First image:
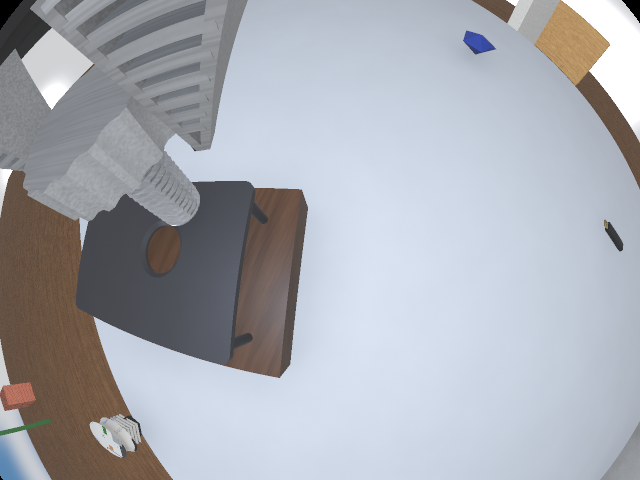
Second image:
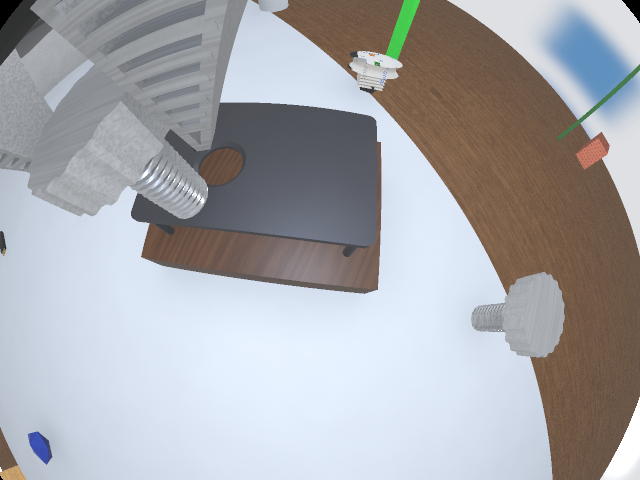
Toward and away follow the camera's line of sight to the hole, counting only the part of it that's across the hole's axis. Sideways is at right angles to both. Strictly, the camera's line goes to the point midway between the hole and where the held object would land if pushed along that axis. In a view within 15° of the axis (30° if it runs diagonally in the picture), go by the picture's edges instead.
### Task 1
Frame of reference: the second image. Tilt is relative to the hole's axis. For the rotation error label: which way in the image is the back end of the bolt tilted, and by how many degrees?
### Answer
Left, 7°

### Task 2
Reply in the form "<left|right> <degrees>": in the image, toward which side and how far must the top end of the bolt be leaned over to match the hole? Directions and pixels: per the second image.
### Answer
right 7

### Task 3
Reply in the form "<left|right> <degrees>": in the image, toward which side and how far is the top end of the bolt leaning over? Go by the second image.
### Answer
left 7

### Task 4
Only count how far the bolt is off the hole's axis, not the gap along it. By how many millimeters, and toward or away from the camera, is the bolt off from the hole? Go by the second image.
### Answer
7.5 mm toward the camera.

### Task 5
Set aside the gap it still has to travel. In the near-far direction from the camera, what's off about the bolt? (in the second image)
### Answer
It's too near the camera.

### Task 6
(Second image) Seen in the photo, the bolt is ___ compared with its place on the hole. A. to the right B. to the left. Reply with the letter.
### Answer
B
